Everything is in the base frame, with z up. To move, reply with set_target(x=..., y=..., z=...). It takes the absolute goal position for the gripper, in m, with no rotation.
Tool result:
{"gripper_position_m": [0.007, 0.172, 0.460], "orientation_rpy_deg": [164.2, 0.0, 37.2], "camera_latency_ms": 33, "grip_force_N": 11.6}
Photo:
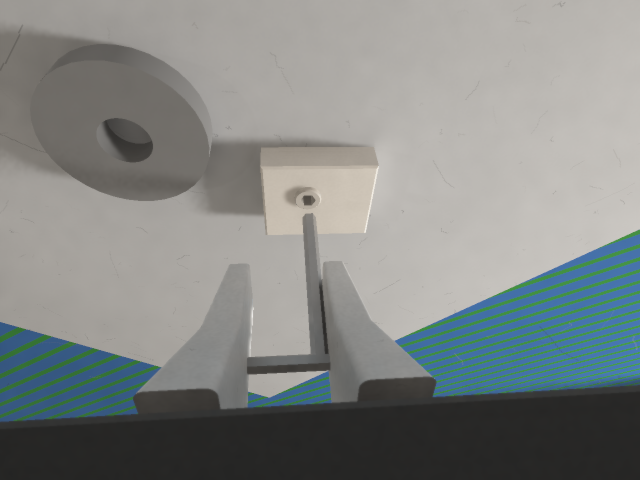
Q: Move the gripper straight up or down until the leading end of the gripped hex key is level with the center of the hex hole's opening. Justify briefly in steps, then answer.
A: Now at [0.007, 0.172, 0.460]
Move by [0.000, 0.000, -0.007]
x: 0.007 + 0.000 = 0.007
y: 0.172 + 0.000 = 0.172
z: 0.460 - 0.007 = 0.453
Answer: set_target(x=0.007, y=0.172, z=0.453)
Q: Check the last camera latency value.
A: 33 ms
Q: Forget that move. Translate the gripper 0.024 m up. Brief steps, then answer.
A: Now at [0.007, 0.172, 0.460]
Move by [0.000, 0.000, 0.024]
x: 0.007 + 0.000 = 0.007
y: 0.172 + 0.000 = 0.172
z: 0.460 + 0.024 = 0.484
Answer: set_target(x=0.007, y=0.172, z=0.484)
